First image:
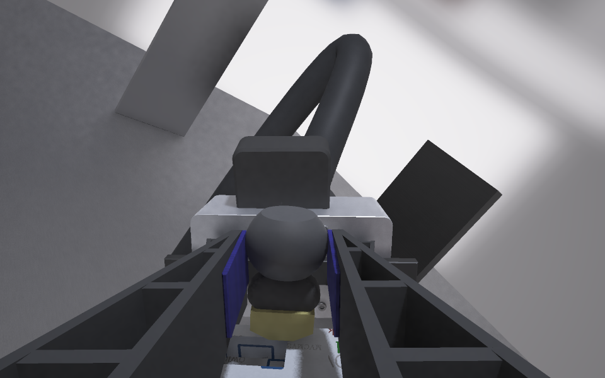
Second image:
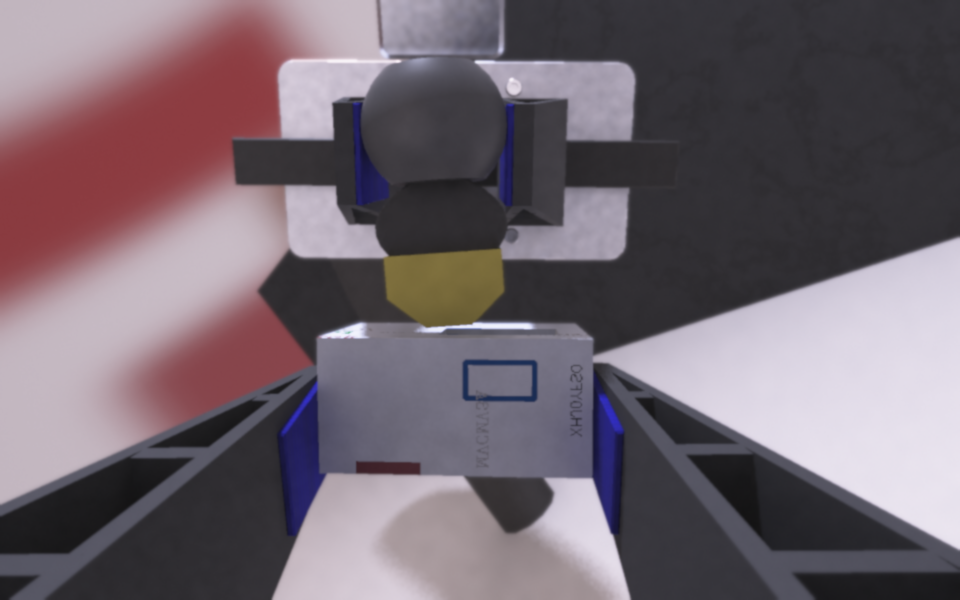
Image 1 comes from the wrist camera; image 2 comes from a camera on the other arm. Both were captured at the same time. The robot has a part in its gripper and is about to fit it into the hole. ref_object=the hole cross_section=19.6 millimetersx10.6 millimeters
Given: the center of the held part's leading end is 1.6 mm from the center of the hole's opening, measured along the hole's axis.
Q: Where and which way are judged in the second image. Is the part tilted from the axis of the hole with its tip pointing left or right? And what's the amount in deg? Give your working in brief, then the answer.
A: Tip at [449, 324]
30 mm back along its center line: [435, 136]
If it were straight, that would be at [448, 138]
The difference has a component of 12.9 px left
At about 6.31 px/mm, that's 12.9 / 6.31 = 2.0 mm
Its tail end leans asin(2.0 / 30) = 4° that way, so its tip points right
Final answer: 4 degrees right
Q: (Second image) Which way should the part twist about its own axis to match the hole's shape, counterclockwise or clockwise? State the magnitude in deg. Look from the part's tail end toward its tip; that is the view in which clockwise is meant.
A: 4 degrees clockwise
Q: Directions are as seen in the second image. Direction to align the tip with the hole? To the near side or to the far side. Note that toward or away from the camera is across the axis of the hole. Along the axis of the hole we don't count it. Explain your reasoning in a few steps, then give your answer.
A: The second image: tip at [449, 324], hole at [499, 331]
The first image: tip at [281, 336], hole at [252, 350]
Let g be the gap along the axis, d the offset away from the second image's camera, and s the offset to the right in the second image
s ≈ -8.3 mm
In the second image it looks 1.1 mm out along the axis: 0.99 g + 0.1 d = 1.1
In the first image it looks 2.8 mm out along the axis: 0.69 g - 0.71 d + 0.13 s = 2.8
Solving: g = 1.5 mm, d = -4.0 mm
Final answer: far side
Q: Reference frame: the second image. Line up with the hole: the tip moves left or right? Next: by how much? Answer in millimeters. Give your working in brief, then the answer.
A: Tip at [449, 324], hole at [499, 331]
Gap along the axis ≈ 1.6 mm
Pushed straight in, it lands at [449, 334]
Its miss has a component of 49.9 px left
Scale that way ≈ 6.01 px/mm
Offset = 49.9 / 6.01 = 8.3 mm
Final answer: 8.3 mm right
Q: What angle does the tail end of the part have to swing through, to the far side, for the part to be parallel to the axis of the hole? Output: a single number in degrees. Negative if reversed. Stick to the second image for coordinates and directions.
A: 4
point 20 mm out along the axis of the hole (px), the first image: [248, 295]
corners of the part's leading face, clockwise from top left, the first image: [269, 331], [293, 332], [293, 341], [268, 339]
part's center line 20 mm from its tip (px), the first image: [284, 279]
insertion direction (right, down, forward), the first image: [0.00, 0.92, 0.39]
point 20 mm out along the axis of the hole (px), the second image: [499, 213]
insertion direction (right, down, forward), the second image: [0.00, 1.00, 0.05]
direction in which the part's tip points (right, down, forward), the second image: [0.07, 0.99, 0.12]
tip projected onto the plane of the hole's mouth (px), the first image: [281, 340]
